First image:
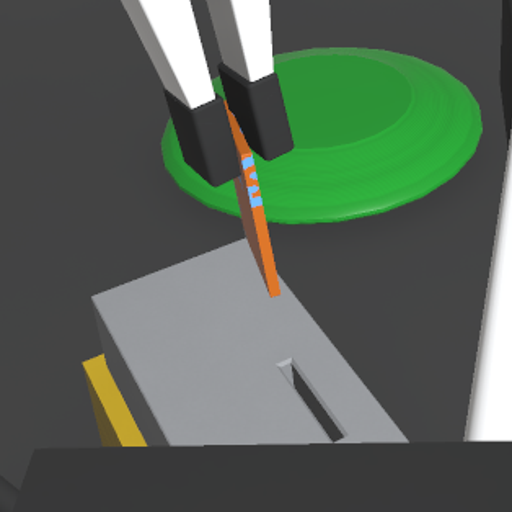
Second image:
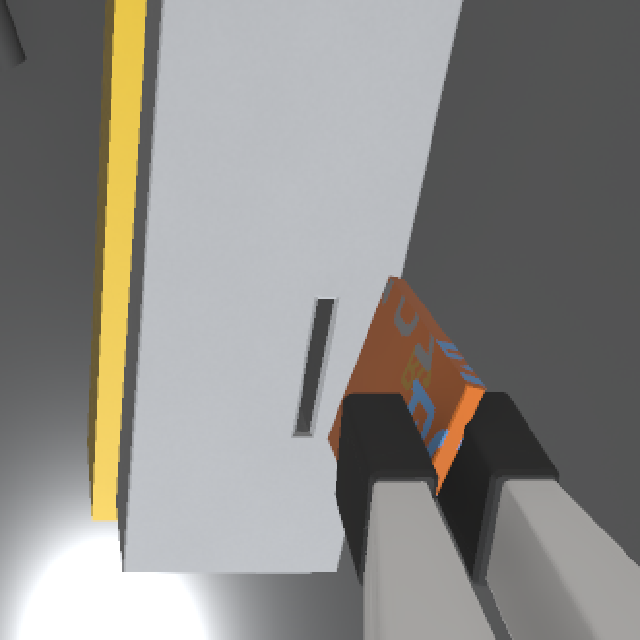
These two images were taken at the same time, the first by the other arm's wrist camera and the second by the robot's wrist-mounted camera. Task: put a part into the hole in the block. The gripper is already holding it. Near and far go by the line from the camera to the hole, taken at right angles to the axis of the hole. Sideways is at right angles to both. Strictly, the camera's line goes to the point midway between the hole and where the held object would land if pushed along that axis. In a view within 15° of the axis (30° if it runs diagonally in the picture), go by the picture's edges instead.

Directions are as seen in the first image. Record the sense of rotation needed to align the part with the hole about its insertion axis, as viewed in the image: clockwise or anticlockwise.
anticlockwise
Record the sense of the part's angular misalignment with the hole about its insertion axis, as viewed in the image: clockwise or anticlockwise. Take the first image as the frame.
clockwise
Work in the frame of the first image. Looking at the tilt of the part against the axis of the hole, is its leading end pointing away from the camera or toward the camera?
toward
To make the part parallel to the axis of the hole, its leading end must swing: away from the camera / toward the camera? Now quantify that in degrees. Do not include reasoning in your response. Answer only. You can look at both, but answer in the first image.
away, 4°
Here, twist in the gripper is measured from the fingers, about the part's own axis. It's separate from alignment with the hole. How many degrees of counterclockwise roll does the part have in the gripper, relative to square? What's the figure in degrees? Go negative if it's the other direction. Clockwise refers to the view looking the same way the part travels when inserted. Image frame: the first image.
-15
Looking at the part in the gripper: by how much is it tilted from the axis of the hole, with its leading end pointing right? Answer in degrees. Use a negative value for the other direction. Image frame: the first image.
+4
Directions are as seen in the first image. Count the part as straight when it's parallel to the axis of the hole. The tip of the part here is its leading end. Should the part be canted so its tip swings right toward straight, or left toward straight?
Left
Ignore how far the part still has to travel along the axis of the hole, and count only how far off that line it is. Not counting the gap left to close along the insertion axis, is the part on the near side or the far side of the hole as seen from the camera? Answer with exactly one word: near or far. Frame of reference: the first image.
far
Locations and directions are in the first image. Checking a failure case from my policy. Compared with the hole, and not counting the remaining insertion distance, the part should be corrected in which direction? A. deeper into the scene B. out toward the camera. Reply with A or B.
B
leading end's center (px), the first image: (262, 264)
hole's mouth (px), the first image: (310, 398)
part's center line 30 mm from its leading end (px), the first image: (235, 135)
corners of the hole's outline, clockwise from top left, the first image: (279, 365), (290, 360), (344, 434), (332, 440)
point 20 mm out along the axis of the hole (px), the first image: (301, 322)
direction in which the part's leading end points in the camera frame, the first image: [0.11, 0.90, 0.42]
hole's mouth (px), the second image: (314, 370)
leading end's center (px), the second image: (363, 361)
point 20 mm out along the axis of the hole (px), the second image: (343, 438)
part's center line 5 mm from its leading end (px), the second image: (372, 377)
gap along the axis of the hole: 25 mm
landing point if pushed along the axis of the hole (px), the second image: (323, 281)
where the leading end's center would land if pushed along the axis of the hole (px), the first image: (274, 356)
